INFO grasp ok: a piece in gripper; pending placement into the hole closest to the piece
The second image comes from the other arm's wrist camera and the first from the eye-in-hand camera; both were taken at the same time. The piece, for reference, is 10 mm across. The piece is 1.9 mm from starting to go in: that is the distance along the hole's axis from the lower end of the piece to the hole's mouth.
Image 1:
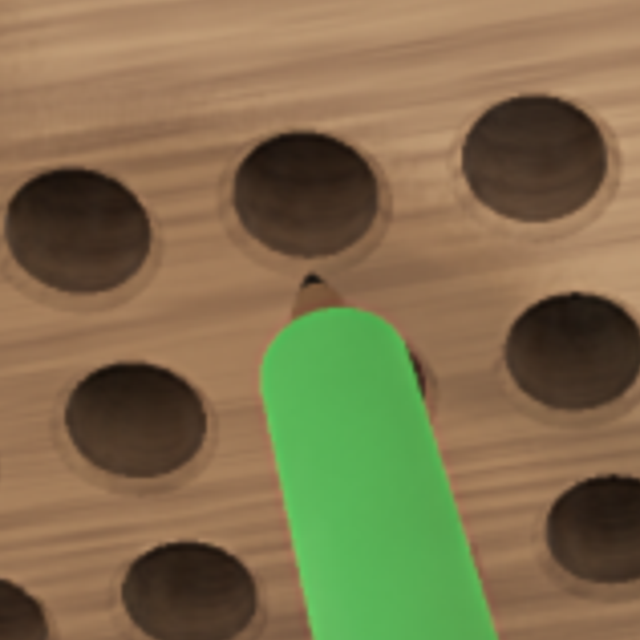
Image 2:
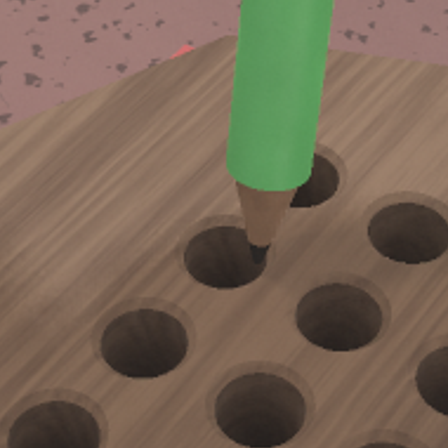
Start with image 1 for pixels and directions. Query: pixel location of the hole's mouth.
(304, 202)

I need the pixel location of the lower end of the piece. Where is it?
(310, 279)

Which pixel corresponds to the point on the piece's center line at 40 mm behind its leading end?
(391, 587)

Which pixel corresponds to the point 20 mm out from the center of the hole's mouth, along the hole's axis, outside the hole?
(281, 356)

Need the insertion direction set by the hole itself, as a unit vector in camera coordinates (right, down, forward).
[-0.06, -0.49, 0.87]

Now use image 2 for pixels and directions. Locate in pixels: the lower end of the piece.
(257, 261)

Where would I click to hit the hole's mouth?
(225, 251)

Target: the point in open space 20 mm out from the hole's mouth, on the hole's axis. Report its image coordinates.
(224, 134)

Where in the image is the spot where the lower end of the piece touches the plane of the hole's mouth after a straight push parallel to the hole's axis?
(257, 272)

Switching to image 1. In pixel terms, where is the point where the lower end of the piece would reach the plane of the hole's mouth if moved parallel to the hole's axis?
(312, 265)

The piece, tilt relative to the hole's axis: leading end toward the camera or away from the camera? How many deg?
away, 6°

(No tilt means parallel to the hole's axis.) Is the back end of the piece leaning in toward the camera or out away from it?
toward

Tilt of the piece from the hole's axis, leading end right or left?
left

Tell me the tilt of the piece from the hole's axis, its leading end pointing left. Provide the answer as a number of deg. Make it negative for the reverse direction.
10

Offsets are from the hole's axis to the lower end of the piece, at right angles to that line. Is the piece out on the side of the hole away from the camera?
Yes

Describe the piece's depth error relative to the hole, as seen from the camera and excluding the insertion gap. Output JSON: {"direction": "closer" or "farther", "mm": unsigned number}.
{"direction": "farther", "mm": 5.0}

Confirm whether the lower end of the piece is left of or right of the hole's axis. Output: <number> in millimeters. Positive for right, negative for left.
1.2

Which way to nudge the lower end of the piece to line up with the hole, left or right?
left
